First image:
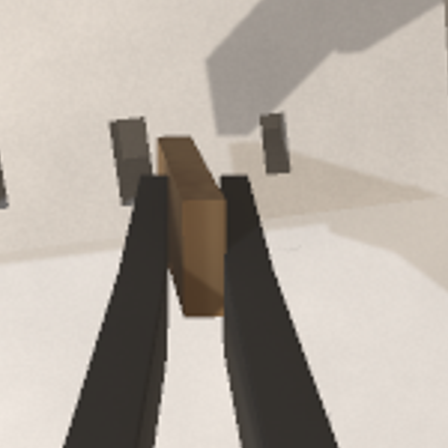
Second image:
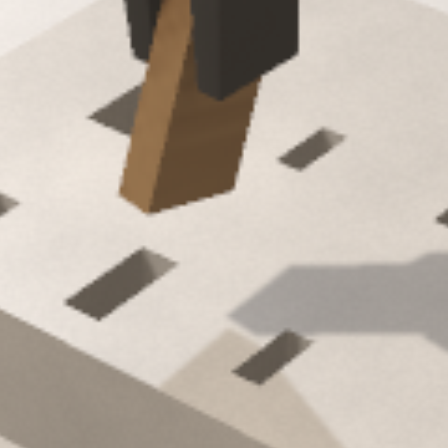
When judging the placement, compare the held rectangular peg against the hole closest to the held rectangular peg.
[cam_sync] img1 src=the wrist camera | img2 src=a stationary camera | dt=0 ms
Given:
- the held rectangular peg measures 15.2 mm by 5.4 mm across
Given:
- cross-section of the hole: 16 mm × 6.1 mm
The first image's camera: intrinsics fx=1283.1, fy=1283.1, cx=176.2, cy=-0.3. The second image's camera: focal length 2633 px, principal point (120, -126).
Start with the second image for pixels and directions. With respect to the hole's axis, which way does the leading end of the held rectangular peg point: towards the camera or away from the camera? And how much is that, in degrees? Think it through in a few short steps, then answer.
If it were straight, the held rectangular peg would be seen about 57° from end-on
It's seen about 63° from end-on
Its back end leans 63 - 57 = 6° away from the camera, so its leading end points towards the camera
Final answer: towards, 6°

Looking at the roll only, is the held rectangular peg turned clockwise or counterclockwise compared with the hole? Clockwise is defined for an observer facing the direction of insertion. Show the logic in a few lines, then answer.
Across its leading end, its midline runs from (161, 182) to (191, 202)
Matched to the hole, that would run from (159, 183) to (193, 202)
So it's rolled about 7° clockwise
Final answer: clockwise

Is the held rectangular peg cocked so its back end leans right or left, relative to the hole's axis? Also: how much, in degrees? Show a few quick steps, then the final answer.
Leading end at (176, 192)
10 mm back along its center line: (193, 121)
If it were straight, that would be at (176, 124)
The difference has a component of 16.7 px right
At about 8.17 px/mm, that's 16.7 / 8.17 = 2.0 mm
Its back end leans asin(2.0 / 10) = 12° that way, so its leading end points left
Final answer: right, 12°

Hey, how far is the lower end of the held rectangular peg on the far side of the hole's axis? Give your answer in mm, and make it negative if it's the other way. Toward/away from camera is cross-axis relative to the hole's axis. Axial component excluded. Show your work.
The second image: leading end at (176, 192), hole at (121, 283)
The first image: leading end at (174, 184), hole at (133, 162)
Let g be the gap along the axis, d the offset away from the second image's camera, and s the offset to the right in the second image
s ≈ 7.0 mm
In the second image it looks 11.0 mm out along the axis: 0.82 g + 0.58 d - 0.01 s = 11.0
In the first image it looks 3.4 mm out along the axis: 0.42 g - 0.6 d - 0.67 s = 3.4
Solving: g = 15.4 mm, d = -2.7 mm
Final answer: -2.7
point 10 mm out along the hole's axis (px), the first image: (132, 188)
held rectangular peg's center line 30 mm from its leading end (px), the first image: (195, 237)
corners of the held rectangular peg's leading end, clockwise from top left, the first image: (156, 136), (190, 135), (192, 230), (158, 232)
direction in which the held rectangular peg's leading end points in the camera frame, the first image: [-0.10, -0.10, 0.99]
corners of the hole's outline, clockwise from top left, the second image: (62, 302), (142, 246), (179, 264), (99, 321)
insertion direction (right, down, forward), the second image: [0.01, 0.89, 0.45]
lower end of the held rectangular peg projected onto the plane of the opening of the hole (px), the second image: (176, 294)
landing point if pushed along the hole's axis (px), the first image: (172, 143)
